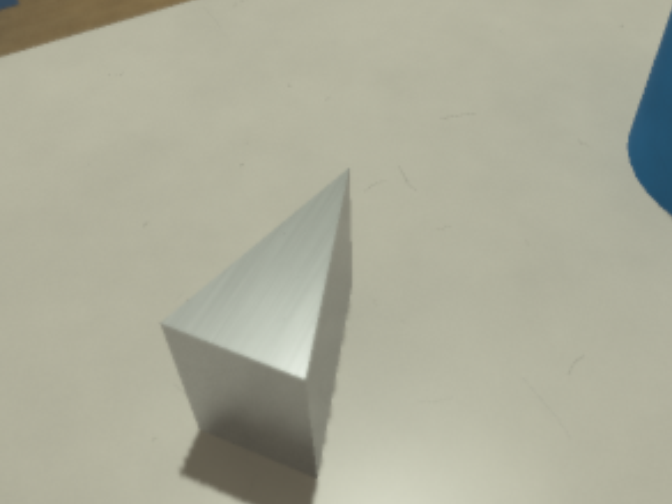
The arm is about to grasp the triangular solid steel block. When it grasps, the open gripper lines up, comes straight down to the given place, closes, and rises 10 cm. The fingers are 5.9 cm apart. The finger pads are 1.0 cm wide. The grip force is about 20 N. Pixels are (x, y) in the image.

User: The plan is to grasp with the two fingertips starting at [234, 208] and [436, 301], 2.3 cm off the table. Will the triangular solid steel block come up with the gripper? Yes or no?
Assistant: Yes
